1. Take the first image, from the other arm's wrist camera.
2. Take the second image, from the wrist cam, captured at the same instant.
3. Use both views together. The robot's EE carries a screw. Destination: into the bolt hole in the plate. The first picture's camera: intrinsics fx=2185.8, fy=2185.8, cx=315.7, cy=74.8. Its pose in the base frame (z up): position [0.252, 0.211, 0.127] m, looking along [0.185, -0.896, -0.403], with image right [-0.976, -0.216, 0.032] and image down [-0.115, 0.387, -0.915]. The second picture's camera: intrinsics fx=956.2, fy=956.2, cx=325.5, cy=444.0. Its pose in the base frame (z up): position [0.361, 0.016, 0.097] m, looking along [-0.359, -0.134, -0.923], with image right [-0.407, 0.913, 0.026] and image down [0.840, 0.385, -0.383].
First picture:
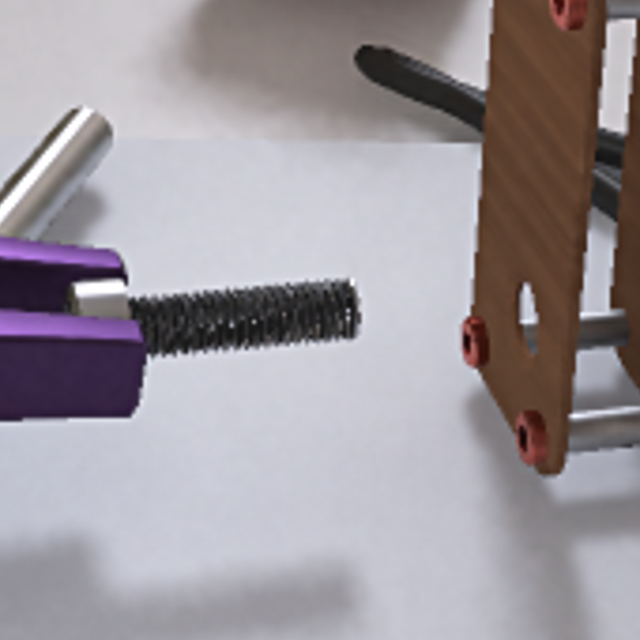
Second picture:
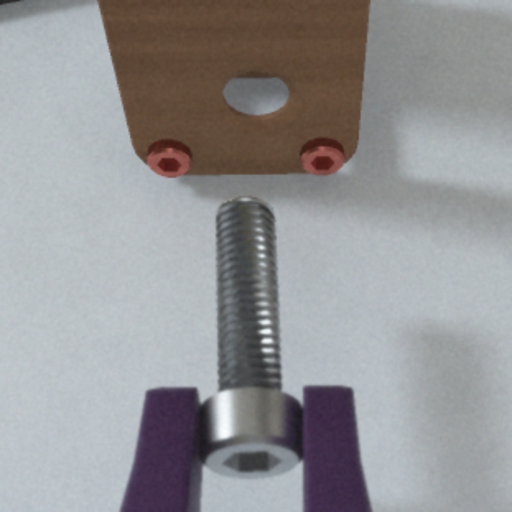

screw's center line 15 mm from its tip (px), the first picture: (234, 319)
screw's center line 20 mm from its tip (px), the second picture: (249, 347)
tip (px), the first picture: (352, 308)
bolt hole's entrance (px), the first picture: (520, 319)
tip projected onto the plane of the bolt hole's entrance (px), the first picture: (518, 293)
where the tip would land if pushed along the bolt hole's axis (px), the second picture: (244, 86)
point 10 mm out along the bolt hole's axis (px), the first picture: (444, 327)
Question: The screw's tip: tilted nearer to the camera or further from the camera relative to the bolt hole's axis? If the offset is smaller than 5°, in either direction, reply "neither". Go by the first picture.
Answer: neither
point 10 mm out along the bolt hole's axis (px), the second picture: (256, 157)
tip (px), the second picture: (245, 214)
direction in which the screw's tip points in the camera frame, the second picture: [-0.06, -0.92, 0.40]
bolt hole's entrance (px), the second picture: (256, 101)
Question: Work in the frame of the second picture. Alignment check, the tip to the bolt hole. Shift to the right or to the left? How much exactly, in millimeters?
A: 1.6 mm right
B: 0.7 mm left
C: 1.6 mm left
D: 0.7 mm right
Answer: A
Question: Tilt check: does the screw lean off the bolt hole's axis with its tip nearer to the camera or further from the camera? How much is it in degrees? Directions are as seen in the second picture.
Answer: 1° further
